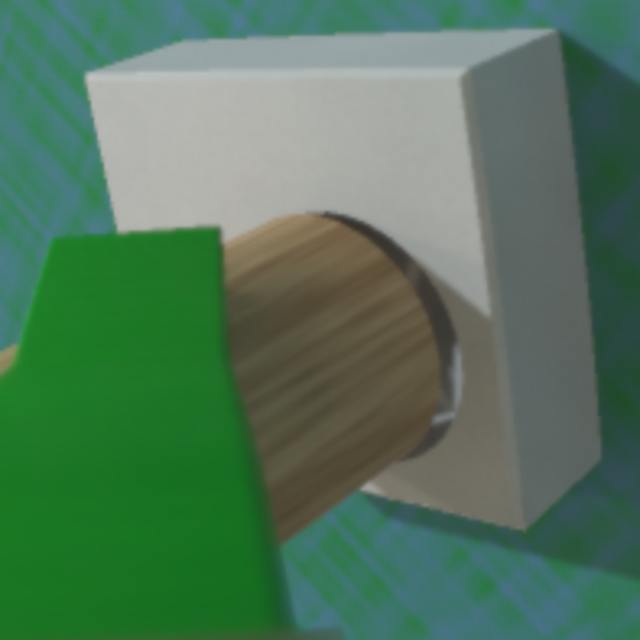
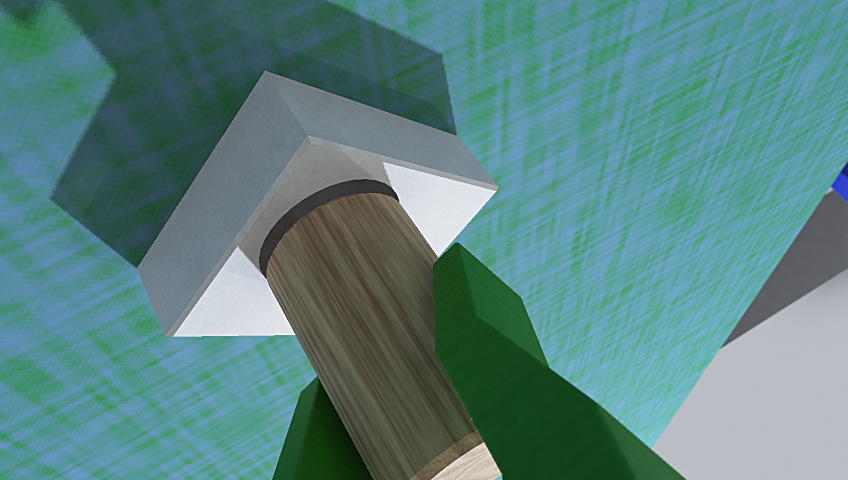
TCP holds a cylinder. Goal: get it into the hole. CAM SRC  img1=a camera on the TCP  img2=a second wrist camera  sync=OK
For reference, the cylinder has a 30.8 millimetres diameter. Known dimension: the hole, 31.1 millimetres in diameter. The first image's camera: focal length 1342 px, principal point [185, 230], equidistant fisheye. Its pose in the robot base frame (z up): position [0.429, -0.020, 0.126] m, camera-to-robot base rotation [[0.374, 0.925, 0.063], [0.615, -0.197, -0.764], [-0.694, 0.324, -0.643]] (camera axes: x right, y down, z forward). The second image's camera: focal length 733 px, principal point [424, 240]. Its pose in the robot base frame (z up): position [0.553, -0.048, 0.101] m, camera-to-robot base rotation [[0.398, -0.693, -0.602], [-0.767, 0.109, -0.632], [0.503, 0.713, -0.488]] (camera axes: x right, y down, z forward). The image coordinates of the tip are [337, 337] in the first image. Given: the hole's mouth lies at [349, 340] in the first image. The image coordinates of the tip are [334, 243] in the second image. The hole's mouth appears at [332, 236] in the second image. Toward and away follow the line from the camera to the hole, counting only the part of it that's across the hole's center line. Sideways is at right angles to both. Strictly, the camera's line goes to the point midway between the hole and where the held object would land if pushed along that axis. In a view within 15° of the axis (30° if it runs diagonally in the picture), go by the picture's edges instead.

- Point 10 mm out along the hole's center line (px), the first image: [293, 375]
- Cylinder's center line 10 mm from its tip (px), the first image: [281, 371]
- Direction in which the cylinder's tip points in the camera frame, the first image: [0.69, -0.32, 0.64]
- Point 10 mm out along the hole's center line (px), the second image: [355, 273]
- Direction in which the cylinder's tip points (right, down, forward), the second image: [-0.50, -0.71, 0.49]
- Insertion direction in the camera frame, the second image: [-0.50, -0.71, 0.49]
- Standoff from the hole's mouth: 1.0 mm
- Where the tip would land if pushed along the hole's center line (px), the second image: [332, 239]
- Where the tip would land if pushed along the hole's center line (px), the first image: [343, 333]
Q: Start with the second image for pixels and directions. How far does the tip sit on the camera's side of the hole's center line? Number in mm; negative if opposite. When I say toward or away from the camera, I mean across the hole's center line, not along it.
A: -1.0
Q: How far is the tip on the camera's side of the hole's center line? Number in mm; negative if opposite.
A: -1.0
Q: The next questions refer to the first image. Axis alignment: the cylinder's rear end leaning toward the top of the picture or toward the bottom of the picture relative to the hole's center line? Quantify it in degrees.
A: 0.0°
